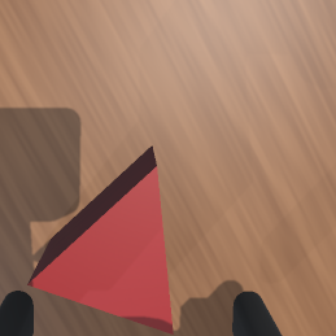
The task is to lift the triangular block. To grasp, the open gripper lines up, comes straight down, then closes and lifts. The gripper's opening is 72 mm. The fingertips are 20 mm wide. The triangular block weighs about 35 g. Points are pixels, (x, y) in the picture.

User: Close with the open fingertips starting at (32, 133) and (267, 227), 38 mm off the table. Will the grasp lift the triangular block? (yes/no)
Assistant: no
